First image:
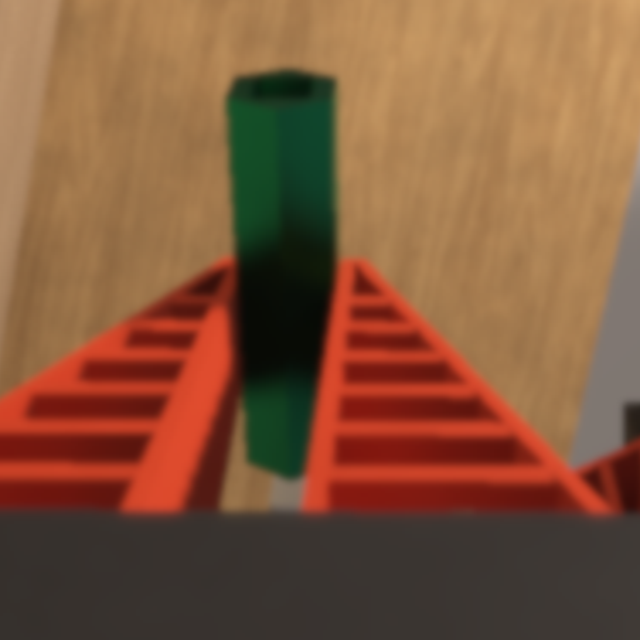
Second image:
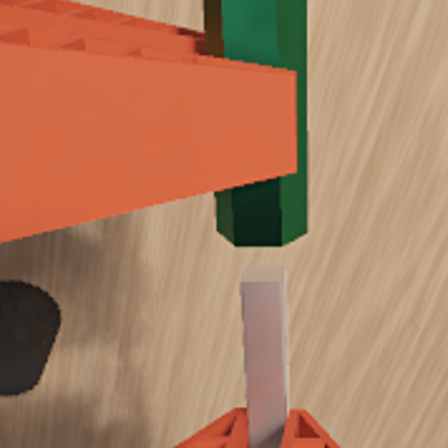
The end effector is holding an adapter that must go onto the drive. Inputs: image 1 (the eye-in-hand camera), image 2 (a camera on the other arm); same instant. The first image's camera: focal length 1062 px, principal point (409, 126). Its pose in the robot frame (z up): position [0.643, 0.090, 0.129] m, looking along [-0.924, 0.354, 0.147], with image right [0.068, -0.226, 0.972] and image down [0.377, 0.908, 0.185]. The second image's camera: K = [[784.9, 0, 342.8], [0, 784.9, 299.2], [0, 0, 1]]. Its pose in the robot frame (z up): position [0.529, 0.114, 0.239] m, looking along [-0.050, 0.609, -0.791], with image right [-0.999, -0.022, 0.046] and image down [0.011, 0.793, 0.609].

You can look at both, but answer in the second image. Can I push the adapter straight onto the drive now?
Yes. It's lined up and straight, so push it straight on.
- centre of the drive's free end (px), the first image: (296, 487)
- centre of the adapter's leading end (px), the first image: (295, 447)
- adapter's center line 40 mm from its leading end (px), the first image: (285, 154)
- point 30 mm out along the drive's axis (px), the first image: (289, 282)
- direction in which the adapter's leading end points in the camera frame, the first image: [-0.01, 0.93, 0.38]
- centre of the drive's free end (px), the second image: (263, 273)
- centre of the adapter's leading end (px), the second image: (262, 233)
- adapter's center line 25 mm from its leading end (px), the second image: (256, 55)
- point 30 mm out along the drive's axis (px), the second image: (256, 65)
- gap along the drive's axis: 6.2 mm
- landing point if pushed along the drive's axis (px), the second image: (263, 273)
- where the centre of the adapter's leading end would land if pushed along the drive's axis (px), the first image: (296, 487)
